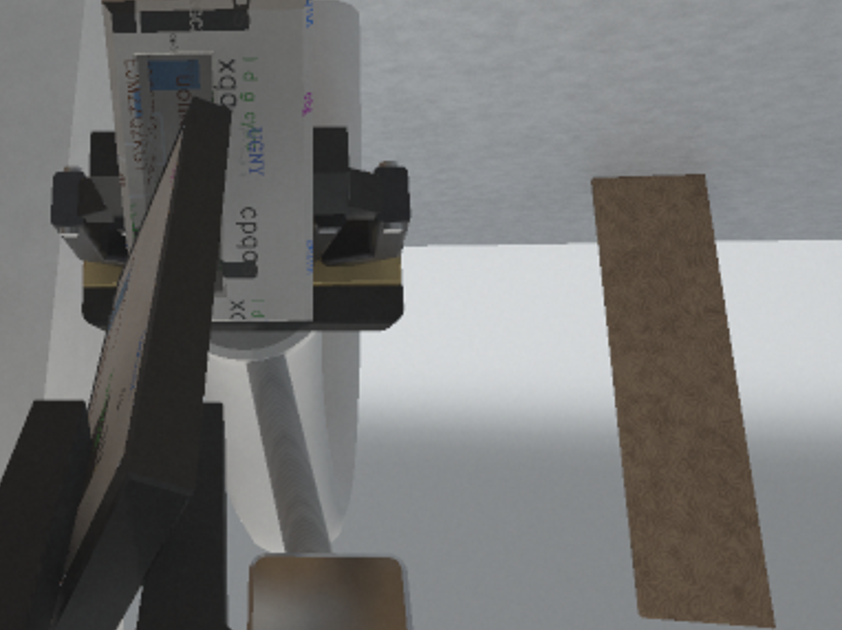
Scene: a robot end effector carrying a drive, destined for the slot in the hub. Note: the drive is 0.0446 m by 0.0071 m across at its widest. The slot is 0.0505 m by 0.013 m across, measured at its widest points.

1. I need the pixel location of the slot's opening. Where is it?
(182, 182)
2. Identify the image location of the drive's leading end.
(171, 198)
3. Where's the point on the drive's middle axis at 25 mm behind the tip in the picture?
(154, 292)
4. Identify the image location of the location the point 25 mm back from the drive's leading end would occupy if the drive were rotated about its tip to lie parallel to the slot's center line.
(156, 280)
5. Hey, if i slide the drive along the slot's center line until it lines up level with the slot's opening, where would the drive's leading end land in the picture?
(173, 189)
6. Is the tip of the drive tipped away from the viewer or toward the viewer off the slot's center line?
Toward
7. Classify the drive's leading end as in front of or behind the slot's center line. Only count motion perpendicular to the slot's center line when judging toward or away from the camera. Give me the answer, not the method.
Behind
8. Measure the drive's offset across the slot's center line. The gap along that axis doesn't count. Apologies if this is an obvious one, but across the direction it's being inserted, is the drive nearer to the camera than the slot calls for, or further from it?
further
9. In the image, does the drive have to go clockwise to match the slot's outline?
No.
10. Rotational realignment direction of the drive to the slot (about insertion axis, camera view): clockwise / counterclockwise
counterclockwise
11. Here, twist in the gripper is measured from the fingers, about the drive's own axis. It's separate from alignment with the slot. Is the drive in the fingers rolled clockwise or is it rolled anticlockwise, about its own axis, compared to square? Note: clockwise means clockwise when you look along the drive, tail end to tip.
Clockwise
